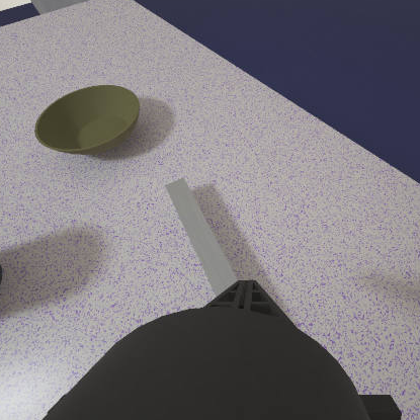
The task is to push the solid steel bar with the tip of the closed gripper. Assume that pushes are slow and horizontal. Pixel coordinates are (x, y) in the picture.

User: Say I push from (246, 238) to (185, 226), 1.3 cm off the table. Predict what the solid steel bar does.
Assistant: It slides, and turns counterclockwise by about 20° (seen from above).
